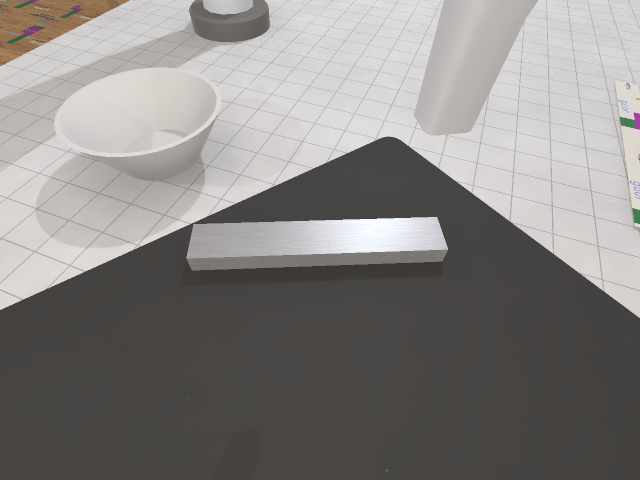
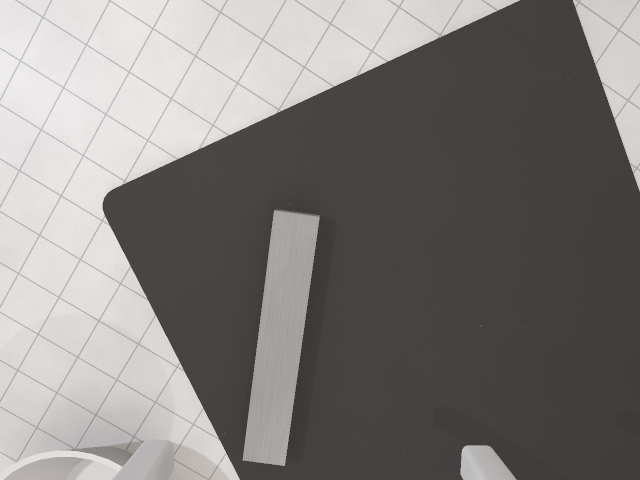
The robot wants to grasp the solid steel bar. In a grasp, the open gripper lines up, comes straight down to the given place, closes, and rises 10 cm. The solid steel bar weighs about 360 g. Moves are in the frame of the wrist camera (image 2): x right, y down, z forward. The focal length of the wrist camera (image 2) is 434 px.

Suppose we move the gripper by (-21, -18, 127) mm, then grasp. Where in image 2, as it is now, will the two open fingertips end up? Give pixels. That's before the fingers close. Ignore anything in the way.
(211, 315) and (353, 318)

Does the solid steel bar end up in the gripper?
Yes.
